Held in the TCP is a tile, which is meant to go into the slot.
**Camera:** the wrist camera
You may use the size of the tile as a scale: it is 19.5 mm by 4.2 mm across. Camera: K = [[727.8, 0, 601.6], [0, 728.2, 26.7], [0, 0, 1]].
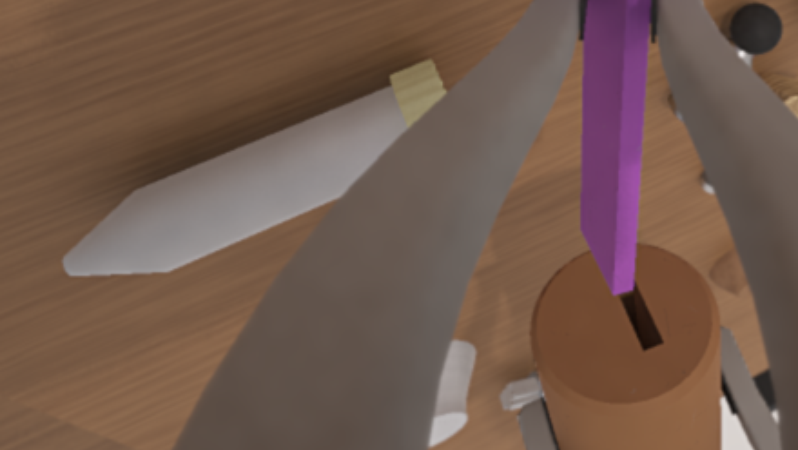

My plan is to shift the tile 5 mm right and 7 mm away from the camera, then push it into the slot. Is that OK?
No. Tilt the tile's tail end 8 deg left and 7 deg toward the camera, pivoting on its tip. Then make that move, and push it straight in.
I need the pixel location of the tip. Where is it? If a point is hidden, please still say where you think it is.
(605, 258)
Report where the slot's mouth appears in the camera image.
(637, 310)
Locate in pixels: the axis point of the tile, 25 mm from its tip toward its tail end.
(609, 161)
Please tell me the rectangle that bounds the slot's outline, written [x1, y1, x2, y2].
[611, 273, 664, 351]
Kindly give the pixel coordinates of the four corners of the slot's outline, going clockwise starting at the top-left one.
(611, 280), (631, 273), (664, 343), (643, 351)
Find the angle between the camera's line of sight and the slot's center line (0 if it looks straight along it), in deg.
34 deg
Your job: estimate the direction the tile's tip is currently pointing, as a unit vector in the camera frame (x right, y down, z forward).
[-0.03, 0.89, 0.46]
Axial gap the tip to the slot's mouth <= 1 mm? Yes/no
no
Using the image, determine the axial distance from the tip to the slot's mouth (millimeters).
29 mm
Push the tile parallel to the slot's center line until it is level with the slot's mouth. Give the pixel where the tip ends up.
(617, 339)
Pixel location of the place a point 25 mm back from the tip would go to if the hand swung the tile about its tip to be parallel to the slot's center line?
(592, 174)
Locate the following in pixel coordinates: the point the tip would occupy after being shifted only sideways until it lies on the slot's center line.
(627, 229)
